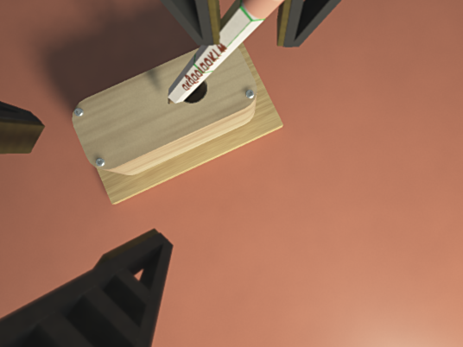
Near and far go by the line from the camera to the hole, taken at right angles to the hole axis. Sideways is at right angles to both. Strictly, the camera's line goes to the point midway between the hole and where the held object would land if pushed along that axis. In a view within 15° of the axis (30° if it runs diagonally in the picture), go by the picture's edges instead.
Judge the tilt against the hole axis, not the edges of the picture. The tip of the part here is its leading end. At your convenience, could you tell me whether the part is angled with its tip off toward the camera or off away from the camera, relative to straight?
Away

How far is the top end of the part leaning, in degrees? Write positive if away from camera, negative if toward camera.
-17.7°

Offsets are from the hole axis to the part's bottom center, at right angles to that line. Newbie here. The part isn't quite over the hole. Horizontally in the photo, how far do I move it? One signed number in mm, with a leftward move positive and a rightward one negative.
-14 mm

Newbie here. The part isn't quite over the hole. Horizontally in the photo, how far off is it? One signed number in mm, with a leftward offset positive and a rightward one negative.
+14 mm

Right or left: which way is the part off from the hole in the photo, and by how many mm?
Left, 14 mm

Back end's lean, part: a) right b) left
a

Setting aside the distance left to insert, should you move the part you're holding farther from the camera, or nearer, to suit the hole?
Farther

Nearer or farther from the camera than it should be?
nearer
